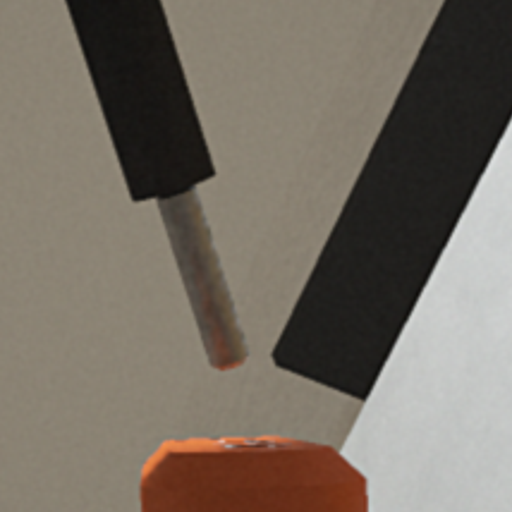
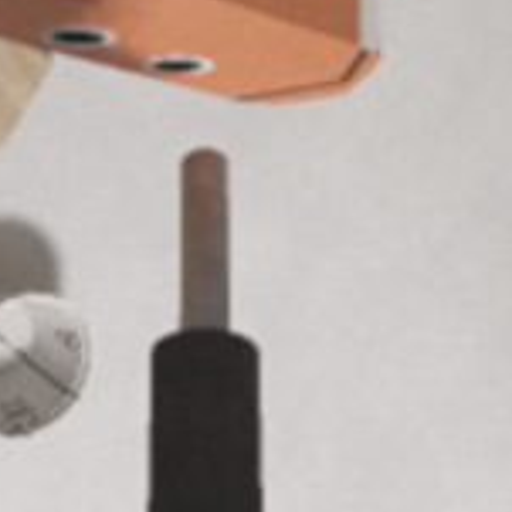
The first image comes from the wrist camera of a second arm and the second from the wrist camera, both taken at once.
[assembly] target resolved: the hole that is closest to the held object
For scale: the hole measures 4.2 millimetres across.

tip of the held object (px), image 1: [231, 364]
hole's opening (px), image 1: [244, 442]
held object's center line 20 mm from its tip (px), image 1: [167, 167]
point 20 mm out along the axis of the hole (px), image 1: [234, 229]
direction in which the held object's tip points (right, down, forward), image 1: [0.31, 0.94, 0.15]
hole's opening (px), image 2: [177, 64]
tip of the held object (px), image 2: [204, 156]
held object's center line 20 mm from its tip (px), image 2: [205, 377]
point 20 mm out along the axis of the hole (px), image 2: [172, 309]
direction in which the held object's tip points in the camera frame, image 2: [0.04, -0.83, 0.56]
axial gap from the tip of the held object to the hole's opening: 7 mm
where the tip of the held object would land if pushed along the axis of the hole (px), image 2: [206, 70]
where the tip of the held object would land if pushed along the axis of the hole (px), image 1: [235, 441]

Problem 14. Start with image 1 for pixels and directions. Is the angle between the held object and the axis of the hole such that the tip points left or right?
right

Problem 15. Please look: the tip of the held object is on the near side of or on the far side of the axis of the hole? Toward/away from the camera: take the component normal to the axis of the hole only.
far side

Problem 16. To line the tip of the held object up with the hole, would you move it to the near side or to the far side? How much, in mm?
3 mm to the near side

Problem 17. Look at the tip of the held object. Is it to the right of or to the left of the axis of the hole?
left

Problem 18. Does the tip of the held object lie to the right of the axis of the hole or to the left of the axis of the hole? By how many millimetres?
1 mm left

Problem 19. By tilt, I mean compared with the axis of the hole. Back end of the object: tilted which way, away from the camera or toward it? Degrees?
Toward the camera, 19.1°

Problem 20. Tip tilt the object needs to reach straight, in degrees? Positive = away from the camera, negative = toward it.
-19.1°
